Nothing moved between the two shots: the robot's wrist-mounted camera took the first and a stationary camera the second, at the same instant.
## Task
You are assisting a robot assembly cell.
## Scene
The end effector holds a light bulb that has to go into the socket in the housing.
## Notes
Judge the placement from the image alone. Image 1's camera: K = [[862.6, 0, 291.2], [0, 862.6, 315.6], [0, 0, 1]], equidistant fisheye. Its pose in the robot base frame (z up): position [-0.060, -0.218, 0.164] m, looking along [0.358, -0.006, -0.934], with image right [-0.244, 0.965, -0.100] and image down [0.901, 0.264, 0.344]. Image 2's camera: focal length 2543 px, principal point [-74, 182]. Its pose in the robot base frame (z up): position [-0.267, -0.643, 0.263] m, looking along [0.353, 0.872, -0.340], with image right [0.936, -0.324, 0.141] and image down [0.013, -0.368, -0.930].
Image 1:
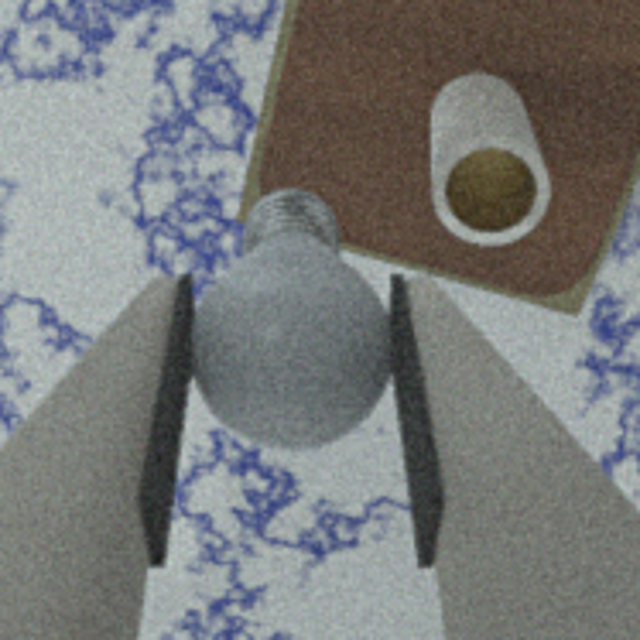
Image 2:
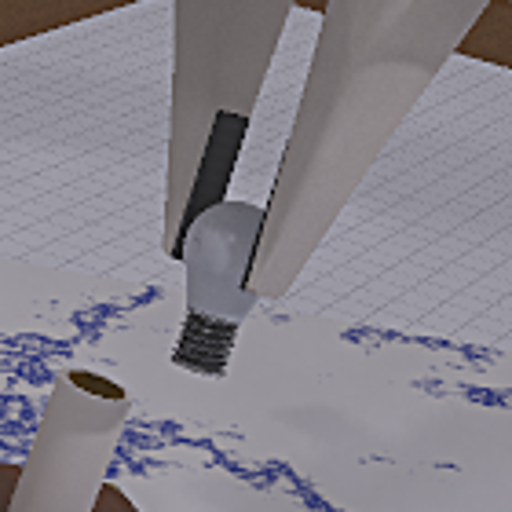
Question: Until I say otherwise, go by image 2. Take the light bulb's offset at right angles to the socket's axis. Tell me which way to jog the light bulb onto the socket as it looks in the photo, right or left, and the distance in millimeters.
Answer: Left, 18.3 millimeters

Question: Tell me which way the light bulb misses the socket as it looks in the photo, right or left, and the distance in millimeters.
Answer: Right, 18.3 millimeters

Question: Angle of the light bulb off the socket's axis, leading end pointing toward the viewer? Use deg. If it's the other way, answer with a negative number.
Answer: 9

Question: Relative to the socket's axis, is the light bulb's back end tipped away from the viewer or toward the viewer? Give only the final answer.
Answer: Away

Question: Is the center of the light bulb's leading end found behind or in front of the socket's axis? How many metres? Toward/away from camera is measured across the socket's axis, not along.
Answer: In front, 0.0189 m

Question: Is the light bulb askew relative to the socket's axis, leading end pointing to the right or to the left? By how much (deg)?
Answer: Right, 3 degrees
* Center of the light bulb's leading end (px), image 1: [291, 228]
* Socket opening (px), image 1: [491, 191]
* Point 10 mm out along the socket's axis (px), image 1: [495, 220]
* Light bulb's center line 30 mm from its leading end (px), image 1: [291, 379]
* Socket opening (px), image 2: [96, 385]
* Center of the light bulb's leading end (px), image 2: [196, 368]
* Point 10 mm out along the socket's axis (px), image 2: [112, 343]
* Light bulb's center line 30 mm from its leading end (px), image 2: [242, 229]
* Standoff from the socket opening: 0.0174 m
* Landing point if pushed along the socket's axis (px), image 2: [167, 443]
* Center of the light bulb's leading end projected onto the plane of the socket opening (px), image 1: [309, 178]

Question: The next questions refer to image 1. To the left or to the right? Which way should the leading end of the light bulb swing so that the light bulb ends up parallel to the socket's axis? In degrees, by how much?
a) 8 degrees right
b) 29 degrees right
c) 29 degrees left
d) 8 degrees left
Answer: a

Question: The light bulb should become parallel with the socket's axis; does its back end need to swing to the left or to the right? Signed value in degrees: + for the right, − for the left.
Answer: -8
